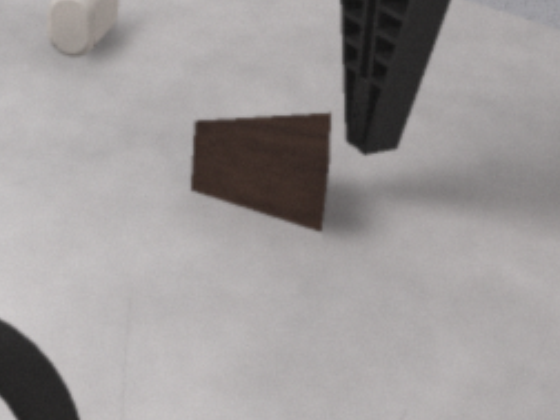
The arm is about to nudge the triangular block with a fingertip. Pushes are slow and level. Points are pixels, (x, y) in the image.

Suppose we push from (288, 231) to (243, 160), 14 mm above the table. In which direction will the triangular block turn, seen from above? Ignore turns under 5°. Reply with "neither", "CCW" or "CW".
CW
